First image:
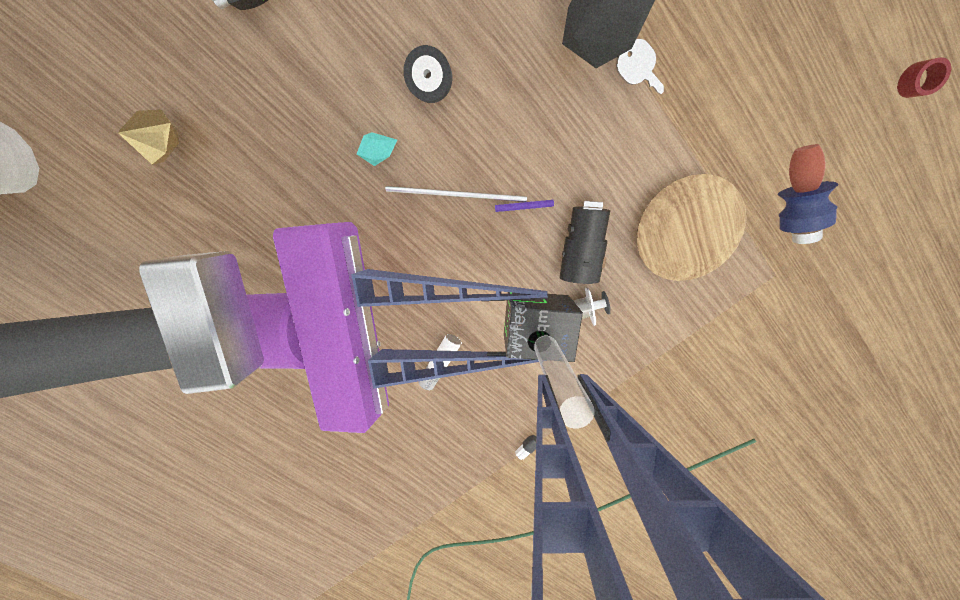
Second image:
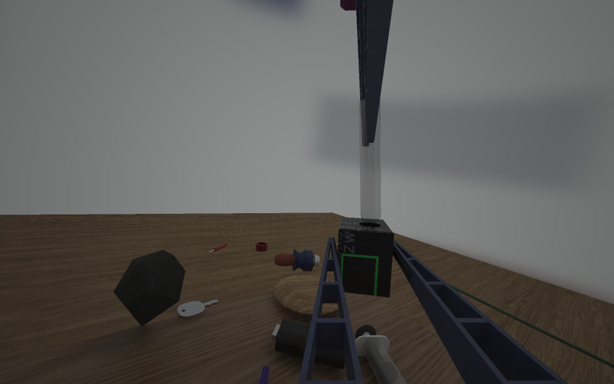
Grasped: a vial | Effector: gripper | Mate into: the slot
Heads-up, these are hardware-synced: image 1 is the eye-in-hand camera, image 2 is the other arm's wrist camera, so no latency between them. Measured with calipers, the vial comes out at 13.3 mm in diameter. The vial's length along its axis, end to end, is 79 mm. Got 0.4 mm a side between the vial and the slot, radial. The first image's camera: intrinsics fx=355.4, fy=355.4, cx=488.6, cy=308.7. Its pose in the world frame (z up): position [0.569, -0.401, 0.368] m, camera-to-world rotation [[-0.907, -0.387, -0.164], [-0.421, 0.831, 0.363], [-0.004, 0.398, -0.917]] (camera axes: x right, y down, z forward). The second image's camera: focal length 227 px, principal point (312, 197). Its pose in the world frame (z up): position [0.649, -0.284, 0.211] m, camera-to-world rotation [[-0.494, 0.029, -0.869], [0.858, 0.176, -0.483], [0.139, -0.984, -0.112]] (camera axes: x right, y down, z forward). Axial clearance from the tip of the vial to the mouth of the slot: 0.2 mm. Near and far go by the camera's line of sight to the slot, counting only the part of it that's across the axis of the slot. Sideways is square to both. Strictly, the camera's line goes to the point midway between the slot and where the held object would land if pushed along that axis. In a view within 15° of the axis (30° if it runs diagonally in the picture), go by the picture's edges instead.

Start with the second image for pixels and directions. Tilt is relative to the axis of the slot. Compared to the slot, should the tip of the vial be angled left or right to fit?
Left.

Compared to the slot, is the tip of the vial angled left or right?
Right.

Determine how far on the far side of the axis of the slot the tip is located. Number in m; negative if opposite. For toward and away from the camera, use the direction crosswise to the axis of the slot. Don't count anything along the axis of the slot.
0.0030

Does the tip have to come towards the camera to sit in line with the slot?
yes

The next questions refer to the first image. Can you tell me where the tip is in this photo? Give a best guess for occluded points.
(544, 343)

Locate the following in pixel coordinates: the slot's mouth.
(539, 341)

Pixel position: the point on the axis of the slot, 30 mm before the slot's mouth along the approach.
(547, 364)

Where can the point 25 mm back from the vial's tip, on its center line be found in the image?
(551, 359)

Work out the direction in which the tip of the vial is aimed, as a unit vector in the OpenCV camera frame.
[0.00, -0.23, 0.97]

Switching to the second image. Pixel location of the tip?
(370, 223)

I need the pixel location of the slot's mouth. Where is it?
(369, 224)

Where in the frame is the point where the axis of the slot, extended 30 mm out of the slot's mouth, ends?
(372, 178)

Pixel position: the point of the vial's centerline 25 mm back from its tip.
(370, 186)

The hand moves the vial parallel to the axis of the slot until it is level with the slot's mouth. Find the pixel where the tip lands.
(370, 223)

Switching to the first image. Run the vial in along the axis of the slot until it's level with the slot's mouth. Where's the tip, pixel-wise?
(544, 343)
